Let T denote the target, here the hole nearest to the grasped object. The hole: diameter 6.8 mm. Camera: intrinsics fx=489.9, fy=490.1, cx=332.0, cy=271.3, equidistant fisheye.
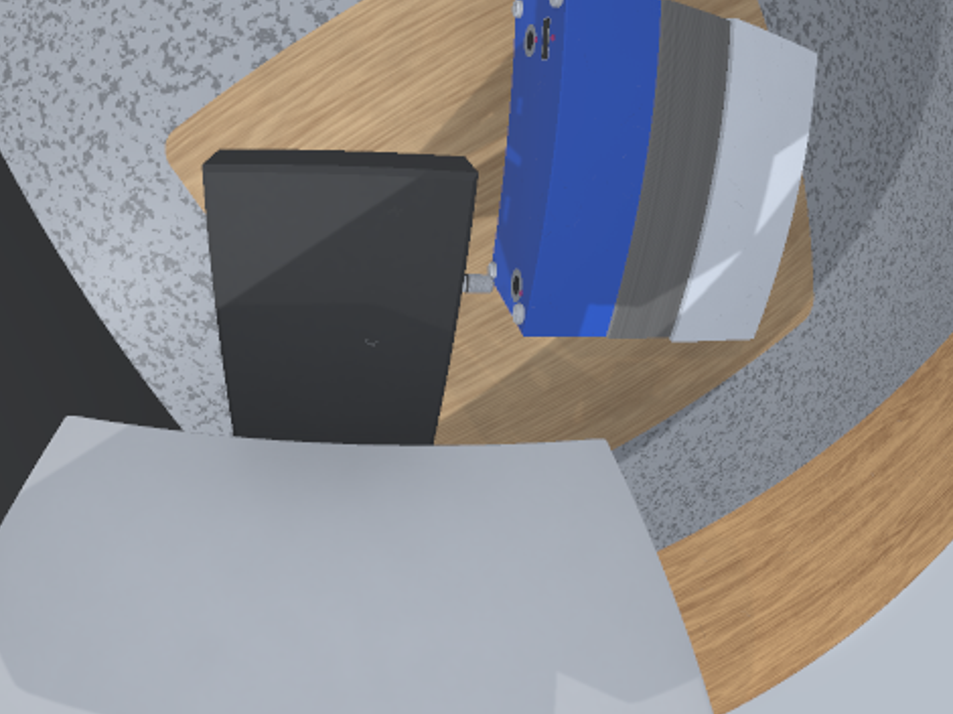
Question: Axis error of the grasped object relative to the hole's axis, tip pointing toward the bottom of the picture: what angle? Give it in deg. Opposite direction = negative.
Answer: 0

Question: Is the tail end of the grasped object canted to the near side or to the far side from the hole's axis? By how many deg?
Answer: Unclear from this view: somewhere between 7 degrees to the near side and 22 degrees to the far side. I'd look again from closer, or from another side.
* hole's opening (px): [516, 285]
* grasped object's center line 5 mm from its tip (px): [478, 283]
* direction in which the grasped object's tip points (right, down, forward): [1.00, 0.04, -0.04]
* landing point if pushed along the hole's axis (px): [515, 284]
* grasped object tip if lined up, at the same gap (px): [492, 284]
